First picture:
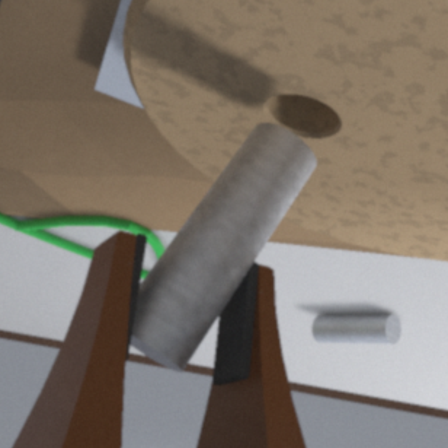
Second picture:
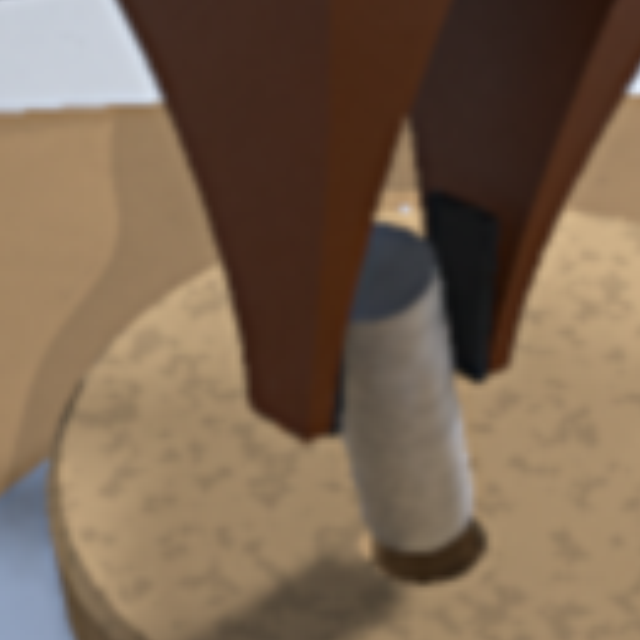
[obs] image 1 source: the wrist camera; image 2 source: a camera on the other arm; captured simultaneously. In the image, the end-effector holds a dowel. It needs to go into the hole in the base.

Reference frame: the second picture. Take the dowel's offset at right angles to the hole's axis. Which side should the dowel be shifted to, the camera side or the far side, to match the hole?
The far side, 1.4 mm.
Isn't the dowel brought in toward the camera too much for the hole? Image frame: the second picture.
Yes
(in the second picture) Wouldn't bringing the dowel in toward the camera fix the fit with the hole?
No
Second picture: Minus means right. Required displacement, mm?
-0.8 mm
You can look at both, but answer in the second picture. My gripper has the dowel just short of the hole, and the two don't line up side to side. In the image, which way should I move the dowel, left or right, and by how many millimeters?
Right, 0.8 mm
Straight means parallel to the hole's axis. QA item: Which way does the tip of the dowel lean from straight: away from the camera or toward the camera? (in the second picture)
The tip leans 16° away from the camera.
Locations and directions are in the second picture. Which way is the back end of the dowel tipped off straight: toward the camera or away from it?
The back end is tipped toward the camera.
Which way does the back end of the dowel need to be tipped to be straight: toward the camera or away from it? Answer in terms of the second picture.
The back end needs to be tipped away from the camera.
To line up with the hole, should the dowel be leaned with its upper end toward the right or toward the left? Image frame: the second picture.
Its upper end should be leaned toward the right.
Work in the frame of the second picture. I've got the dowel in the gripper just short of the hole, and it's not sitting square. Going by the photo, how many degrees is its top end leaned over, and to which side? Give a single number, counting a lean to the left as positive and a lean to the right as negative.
6°
